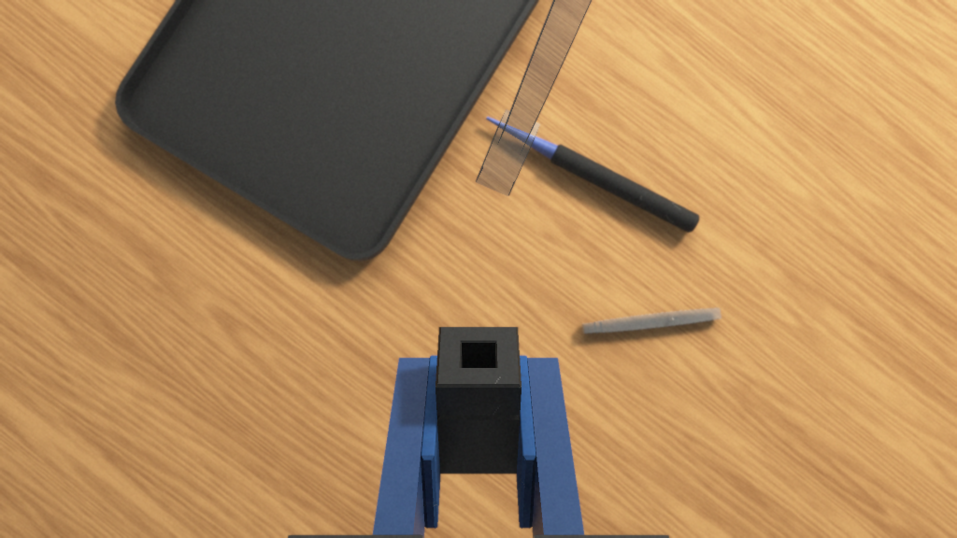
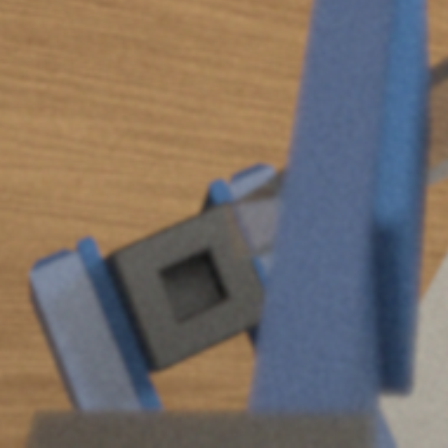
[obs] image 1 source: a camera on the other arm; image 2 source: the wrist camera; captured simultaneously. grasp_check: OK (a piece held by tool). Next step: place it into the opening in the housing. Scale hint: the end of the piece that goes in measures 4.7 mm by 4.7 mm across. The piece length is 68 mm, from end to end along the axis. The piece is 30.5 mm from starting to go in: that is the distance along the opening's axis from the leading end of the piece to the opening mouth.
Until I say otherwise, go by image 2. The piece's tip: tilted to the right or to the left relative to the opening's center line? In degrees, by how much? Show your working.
Tip at [252, 230]
30 mm back along its center line: [428, 129]
If it were straight, that would be at [319, 198]
The difference has a component of 112.7 px to the right
At about 13.25 px/mm, that's 112.7 / 13.25 = 8.5 mm
Its back end leans asin(8.5 / 30) = 16° that way, so its tip points to the left
=> left, 16 degrees
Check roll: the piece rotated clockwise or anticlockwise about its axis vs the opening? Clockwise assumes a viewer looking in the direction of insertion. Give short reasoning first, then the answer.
Across its tip, its midline runs from [247, 203] to [258, 257]
Matched to the opening, that would run from [242, 205] to [263, 255]
So it's rolled about 13° clockwise
=> clockwise
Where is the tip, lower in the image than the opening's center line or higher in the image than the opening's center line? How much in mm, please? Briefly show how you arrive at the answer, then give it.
Tip at [252, 230], opening at [194, 284]
Gap along the axis ≈ 30.5 mm
Pushed straight in, it lands at [205, 253]
Its miss has a component of 31.7 px toward the top of the picture
Scale that way ≈ 10.14 px/mm
Offset = 31.7 / 10.14 = 3.1 mm
=> higher, 3.1 mm
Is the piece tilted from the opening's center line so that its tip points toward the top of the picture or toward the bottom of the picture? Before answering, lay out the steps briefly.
Tip at [252, 230]
30 mm back along its center line: [428, 129]
If it were straight, that would be at [319, 198]
The difference has a component of 75.9 px toward the top of the picture
At about 13.77 px/mm, that's 75.9 / 13.77 = 5.5 mm
Its back end leans asin(5.5 / 30) = 11° that way, so its tip points toward the bottom of the picture
=> down
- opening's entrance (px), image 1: [478, 354]
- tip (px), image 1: [495, 181]
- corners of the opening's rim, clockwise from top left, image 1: [461, 341], [495, 341], [495, 366], [461, 366]
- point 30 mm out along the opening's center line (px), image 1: [478, 195]
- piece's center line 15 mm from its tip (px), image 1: [538, 79]
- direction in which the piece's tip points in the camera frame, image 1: [-0.34, 0.75, 0.57]
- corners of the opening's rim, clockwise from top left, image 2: [159, 271], [208, 248], [228, 298], [179, 321]
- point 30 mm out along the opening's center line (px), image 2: [239, 267]
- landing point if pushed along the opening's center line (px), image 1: [492, 343]
